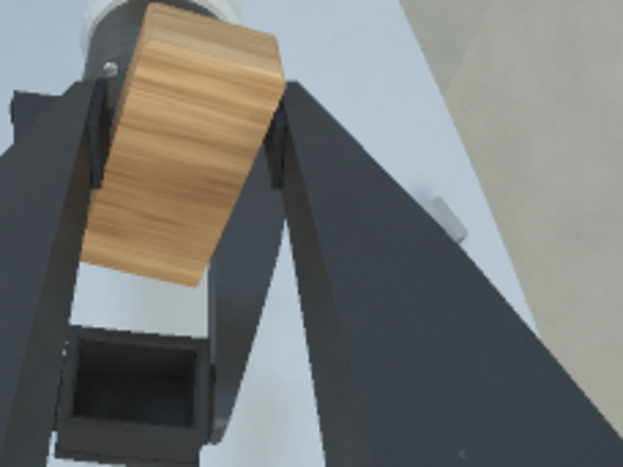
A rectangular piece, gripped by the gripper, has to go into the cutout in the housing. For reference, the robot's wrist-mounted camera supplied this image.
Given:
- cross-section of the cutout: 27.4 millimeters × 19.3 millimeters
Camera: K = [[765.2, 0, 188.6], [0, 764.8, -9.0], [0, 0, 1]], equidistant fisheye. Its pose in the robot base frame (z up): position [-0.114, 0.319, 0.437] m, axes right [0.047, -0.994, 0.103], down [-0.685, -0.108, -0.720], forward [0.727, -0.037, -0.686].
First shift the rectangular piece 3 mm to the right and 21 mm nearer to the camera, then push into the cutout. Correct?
Not yet. Tilt the rectangular piece's tail end 10° to the left and 19° nearer to the camera, pivoting on its tip. Then make that move, and push it straight in.
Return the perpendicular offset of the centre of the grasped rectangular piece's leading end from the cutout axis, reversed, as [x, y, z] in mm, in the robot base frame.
[-21.4, -2.4, 0.4]
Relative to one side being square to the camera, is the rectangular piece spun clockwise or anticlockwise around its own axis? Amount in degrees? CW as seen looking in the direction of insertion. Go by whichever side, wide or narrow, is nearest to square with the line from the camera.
10° anticlockwise
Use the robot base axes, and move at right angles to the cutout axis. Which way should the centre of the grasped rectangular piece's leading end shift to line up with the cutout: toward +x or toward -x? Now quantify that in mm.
21 mm -x
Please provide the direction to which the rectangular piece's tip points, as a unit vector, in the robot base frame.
[-0.33, 0.18, -0.93]
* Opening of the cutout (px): (135, 381)
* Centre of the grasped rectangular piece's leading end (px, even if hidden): (138, 250)
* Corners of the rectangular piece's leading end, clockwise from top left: (90, 215), (190, 239), (189, 286), (81, 262)
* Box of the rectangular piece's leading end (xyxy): [81, 215, 190, 286]
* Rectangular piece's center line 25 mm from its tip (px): (170, 163)
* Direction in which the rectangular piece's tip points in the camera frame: [-0.29, 0.87, 0.39]
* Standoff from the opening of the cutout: 26 mm
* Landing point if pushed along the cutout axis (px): (132, 298)
